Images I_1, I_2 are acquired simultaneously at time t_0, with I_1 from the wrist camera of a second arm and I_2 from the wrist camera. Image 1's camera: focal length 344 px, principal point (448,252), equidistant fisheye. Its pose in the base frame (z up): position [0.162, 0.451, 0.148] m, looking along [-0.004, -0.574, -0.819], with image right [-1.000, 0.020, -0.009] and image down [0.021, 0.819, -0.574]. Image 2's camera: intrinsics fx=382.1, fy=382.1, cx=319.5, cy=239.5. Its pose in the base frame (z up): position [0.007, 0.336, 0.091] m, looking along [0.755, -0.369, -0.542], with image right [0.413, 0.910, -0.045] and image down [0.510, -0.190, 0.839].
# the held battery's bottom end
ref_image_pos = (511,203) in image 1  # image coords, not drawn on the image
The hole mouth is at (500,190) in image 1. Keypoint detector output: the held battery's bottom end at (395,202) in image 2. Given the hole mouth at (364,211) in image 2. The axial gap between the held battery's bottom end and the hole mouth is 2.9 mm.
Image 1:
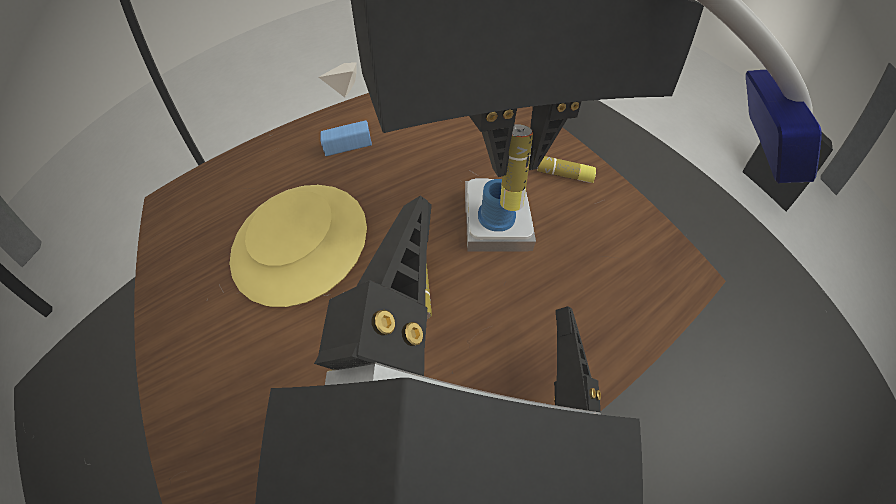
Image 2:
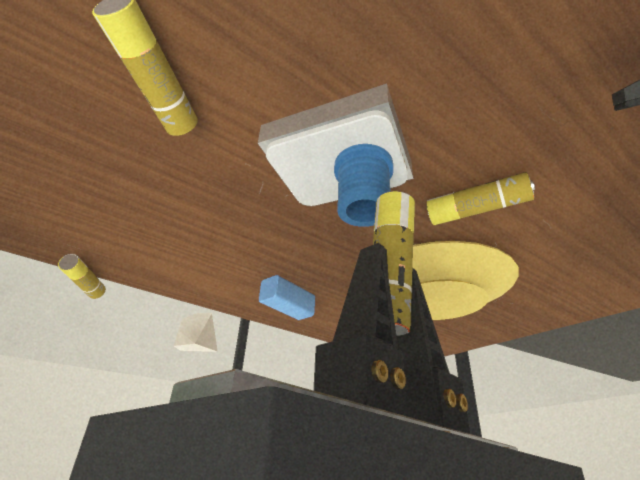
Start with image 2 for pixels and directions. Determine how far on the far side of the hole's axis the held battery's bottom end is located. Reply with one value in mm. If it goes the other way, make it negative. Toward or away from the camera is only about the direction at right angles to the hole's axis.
-8.4
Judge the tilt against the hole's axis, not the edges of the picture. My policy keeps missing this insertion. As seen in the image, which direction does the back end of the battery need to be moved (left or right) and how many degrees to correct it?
Right, 7 degrees
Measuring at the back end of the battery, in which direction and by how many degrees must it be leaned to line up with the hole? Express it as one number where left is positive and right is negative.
-7°
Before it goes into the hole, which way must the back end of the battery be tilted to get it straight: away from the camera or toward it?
The back end must be tilted 3° toward the camera.
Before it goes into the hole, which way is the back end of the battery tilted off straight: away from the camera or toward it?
The back end is tilted 3° away from the camera.
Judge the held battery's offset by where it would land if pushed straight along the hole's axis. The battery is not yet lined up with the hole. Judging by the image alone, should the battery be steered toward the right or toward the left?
Toward the left
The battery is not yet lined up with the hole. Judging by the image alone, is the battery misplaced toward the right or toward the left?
Toward the right
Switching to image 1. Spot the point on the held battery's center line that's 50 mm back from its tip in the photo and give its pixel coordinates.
(519,130)
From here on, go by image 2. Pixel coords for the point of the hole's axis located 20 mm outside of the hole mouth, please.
(365,252)
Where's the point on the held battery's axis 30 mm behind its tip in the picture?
(390,273)
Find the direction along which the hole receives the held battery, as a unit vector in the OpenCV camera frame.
[0.05, -0.84, 0.54]
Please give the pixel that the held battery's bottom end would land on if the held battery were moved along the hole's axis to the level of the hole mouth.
(395,196)
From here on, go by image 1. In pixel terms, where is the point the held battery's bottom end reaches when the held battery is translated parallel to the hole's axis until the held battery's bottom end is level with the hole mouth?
(511,206)
